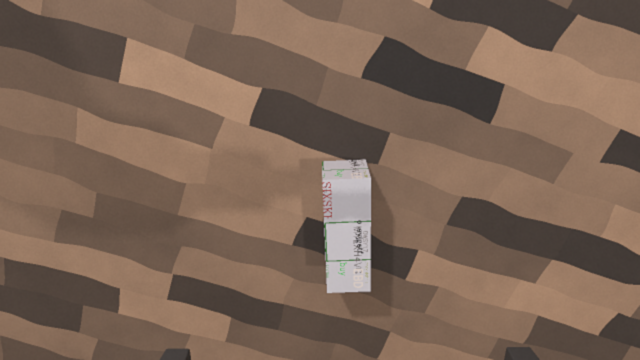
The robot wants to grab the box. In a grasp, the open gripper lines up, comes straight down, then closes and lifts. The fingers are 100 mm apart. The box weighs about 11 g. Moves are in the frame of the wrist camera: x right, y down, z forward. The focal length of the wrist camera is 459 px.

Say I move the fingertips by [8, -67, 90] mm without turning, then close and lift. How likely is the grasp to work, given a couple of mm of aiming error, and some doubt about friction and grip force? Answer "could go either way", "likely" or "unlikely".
could go either way

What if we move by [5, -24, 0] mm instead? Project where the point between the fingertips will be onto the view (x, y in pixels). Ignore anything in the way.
[363, 283]

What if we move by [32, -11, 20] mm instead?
[433, 307]

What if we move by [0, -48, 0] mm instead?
[348, 210]
